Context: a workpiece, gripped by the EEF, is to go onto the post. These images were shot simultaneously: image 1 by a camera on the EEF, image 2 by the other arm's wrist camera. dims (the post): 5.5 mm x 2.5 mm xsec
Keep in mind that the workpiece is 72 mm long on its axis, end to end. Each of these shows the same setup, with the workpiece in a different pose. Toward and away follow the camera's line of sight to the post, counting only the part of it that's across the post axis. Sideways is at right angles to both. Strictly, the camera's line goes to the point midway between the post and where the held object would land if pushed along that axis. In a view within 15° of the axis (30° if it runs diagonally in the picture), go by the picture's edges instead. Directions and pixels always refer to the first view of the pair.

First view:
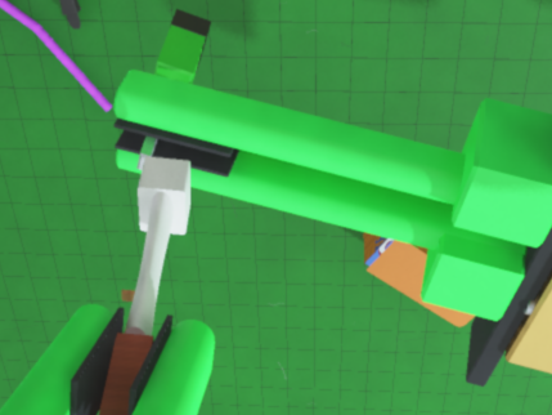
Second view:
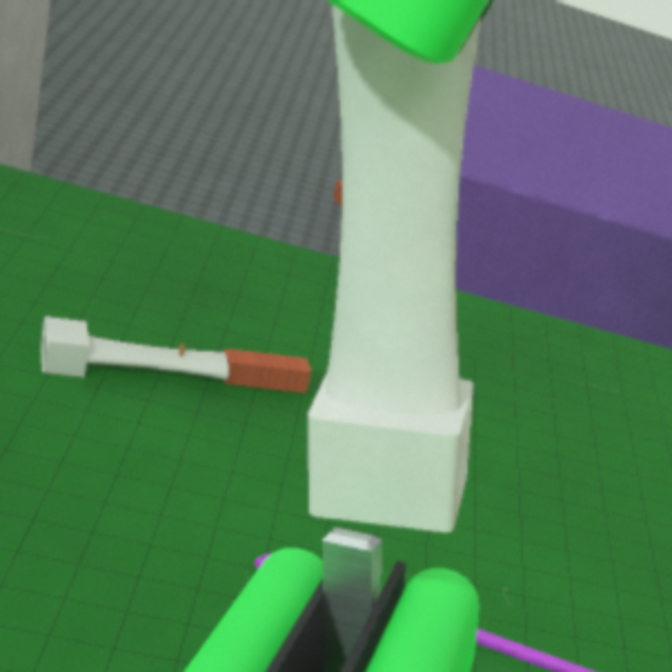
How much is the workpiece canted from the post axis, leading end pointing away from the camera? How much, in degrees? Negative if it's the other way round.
2.8

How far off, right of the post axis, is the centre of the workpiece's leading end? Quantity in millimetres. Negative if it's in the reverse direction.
6.9
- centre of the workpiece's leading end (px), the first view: (168, 180)
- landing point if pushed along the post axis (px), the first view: (177, 153)
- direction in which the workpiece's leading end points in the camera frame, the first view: [0.03, -0.77, 0.64]
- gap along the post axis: 9.6 mm

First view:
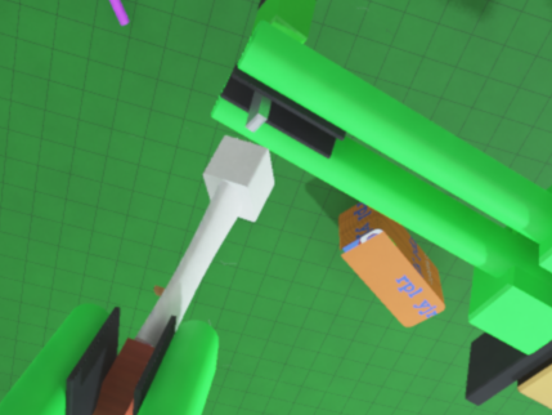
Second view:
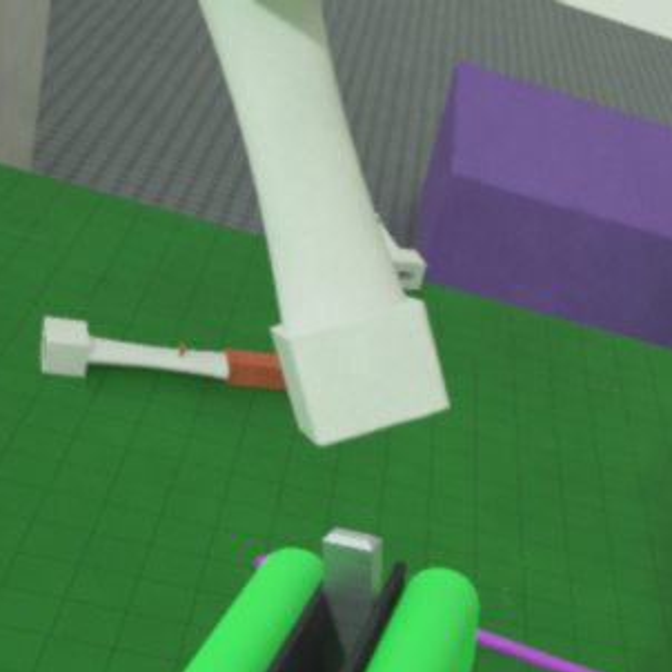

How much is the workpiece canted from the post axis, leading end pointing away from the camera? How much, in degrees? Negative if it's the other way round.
-15.6

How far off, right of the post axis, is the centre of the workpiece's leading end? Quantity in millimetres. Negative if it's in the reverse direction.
0.9
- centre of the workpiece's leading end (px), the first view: (250, 159)
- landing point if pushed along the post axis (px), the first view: (260, 119)
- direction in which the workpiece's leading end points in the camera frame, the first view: [0.39, -0.84, 0.37]
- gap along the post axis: 13.6 mm

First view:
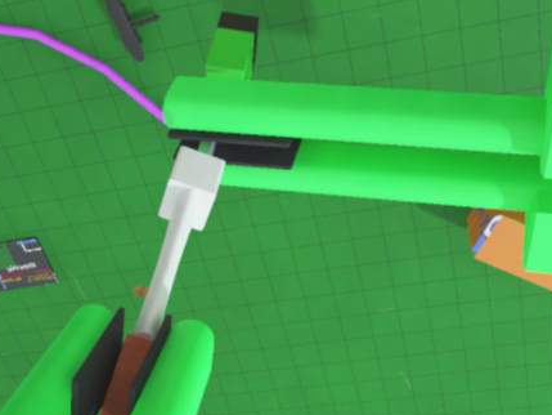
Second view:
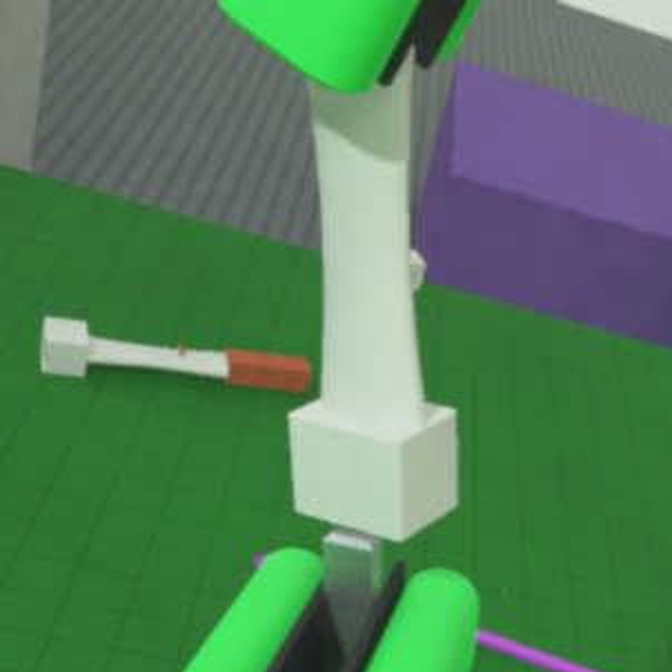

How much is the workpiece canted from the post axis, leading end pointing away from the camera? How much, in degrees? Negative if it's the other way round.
-4.2

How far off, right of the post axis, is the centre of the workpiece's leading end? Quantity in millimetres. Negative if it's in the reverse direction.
-0.7
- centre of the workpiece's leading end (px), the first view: (196, 171)
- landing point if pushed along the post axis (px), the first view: (199, 161)
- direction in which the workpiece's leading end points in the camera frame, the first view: [0.16, -0.81, 0.57]
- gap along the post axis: 3.5 mm

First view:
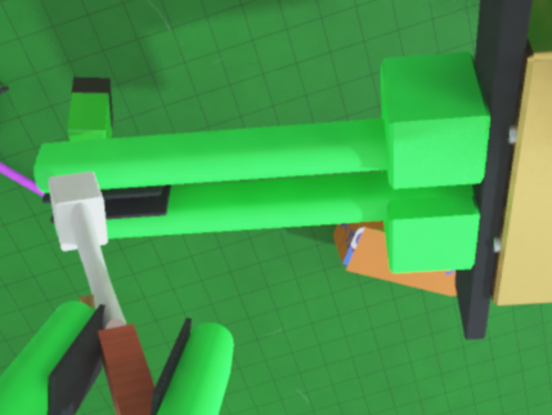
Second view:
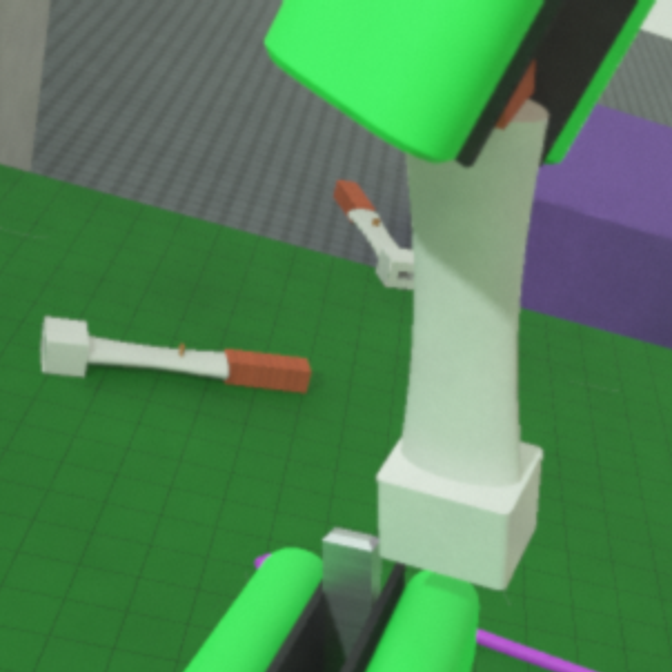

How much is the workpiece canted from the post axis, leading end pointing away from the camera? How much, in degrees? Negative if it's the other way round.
6.8

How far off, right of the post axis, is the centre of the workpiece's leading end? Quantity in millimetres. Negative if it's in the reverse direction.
-2.2
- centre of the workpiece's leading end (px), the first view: (74, 197)
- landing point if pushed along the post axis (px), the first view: (74, 192)
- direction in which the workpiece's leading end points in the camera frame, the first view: [-0.35, -0.67, 0.66]
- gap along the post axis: 1.8 mm
